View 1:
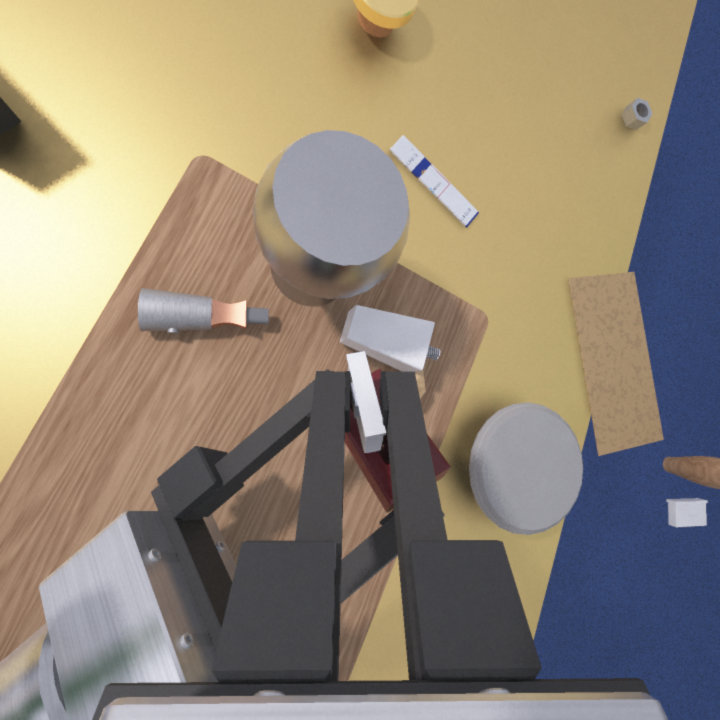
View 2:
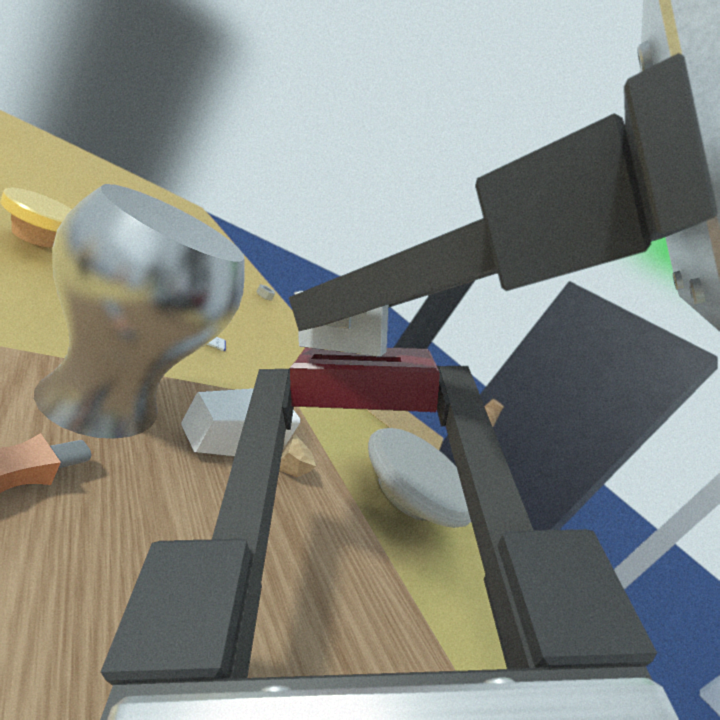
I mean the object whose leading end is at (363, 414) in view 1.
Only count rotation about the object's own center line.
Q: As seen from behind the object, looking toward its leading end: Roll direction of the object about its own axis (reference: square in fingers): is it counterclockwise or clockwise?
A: Counterclockwise
